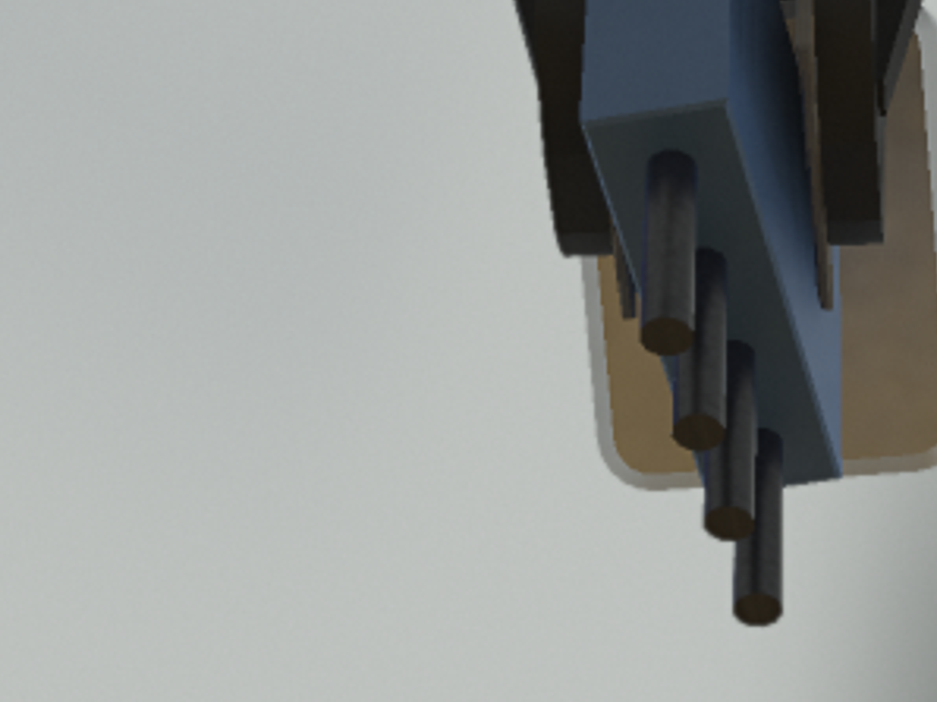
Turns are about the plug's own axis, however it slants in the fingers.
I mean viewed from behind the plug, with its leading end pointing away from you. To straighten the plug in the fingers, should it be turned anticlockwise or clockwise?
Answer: Anticlockwise
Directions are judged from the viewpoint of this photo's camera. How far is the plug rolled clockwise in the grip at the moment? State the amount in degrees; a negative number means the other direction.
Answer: -9
